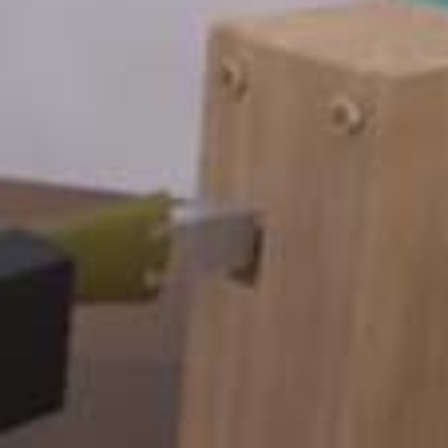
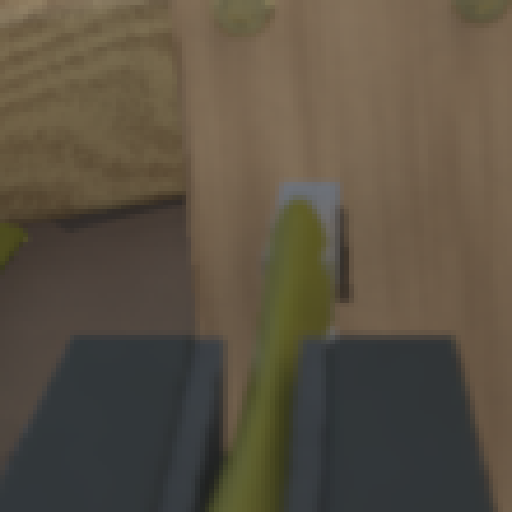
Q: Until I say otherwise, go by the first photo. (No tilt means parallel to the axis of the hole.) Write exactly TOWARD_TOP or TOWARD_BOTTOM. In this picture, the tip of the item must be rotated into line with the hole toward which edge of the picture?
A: TOWARD_TOP

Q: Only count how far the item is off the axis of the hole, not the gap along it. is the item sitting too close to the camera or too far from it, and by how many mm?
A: too close to the camera, 1.1 mm

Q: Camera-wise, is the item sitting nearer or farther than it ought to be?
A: nearer

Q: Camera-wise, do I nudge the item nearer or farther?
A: farther

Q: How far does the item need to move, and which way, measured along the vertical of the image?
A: 2.4 mm toward the bottom
